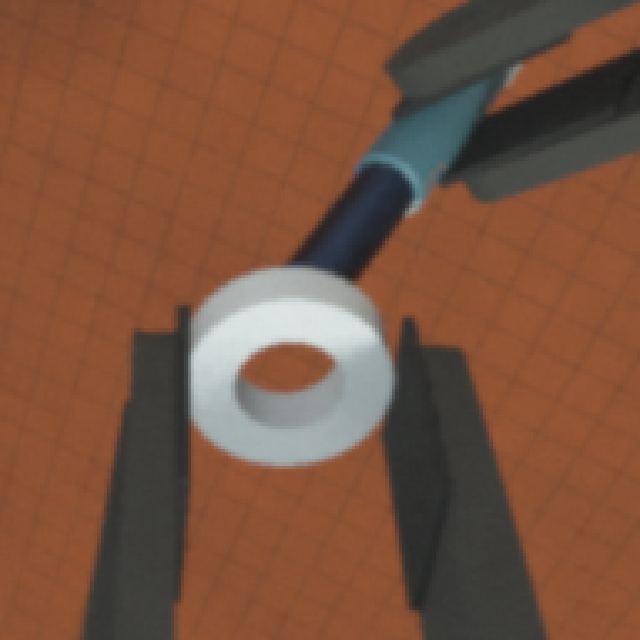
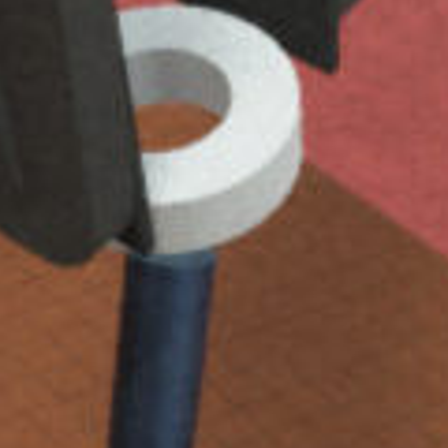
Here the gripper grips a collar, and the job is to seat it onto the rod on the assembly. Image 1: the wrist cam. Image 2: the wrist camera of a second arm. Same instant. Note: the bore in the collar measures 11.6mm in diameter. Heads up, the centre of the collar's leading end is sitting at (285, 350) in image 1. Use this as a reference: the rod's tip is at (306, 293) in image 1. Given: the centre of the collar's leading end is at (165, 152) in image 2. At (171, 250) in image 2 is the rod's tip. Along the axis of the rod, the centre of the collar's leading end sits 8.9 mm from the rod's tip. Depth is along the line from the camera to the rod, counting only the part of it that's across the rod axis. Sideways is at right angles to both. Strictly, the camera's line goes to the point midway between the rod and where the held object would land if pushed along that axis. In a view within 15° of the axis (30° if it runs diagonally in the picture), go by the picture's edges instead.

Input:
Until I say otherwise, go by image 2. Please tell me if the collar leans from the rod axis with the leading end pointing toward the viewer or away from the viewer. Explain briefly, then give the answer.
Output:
If it were straight, the collar would be seen about 74° from end-on
It's seen about 43° from end-on
Its tail end leans 74 - 43 = 31° toward the viewer, so its leading end points away from the viewer
So: away
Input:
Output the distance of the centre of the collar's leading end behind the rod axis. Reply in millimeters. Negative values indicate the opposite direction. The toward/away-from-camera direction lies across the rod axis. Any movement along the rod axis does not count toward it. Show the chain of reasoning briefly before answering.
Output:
Image 2: leading end at (165, 152), rod at (171, 250)
Image 1: leading end at (285, 350), rod at (306, 293)
Let g be the gap along the axis, d the offset away from image 2's camera, and s the offset to the right in image 2
s ≈ -1.2 mm
In image 2 it looks 7.8 mm out along the axis: 0.94 g + 0.34 d = 7.8
In image 1 it looks 2.0 mm across the axis (right is positive): -0.51 d - 0.86 s = 2.0
Solving: g = 9.0 mm, d = -1.9 mm
So: -1.9
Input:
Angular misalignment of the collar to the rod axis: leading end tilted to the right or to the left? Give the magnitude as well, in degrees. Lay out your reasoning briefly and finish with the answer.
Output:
Leading end at (165, 152)
10 mm back along its center line: (152, 63)
If it were straight, that would be at (177, 32)
The difference has a component of 20.9 px to the left
At about 13.08 px/mm, that's 20.9 / 13.08 = 1.6 mm
Its tail end leans asin(1.6 / 10) = 9° that way, so its leading end points to the right
So: right, 9°
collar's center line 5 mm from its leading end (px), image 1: (288, 379)
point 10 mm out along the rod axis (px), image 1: (262, 349)
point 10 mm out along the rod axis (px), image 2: (183, 135)
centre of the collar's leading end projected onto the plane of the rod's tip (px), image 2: (155, 256)
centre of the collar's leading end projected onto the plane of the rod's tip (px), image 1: (324, 300)
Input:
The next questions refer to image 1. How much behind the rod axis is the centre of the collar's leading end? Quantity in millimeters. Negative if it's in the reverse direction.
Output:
-1.0
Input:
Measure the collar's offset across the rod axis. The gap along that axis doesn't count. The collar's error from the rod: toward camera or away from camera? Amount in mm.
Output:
Toward camera, 1.0 mm.
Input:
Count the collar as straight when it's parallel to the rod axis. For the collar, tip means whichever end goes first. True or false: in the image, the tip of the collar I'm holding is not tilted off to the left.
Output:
False
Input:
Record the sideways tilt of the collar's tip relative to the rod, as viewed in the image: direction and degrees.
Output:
Left, 24°
